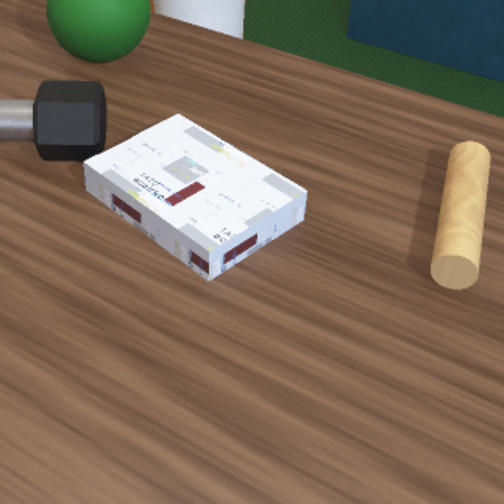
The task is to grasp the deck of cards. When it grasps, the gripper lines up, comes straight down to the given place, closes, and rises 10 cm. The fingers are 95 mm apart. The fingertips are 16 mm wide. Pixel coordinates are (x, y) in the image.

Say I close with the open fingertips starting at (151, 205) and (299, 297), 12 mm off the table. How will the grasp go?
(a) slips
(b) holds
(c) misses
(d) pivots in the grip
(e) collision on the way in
e
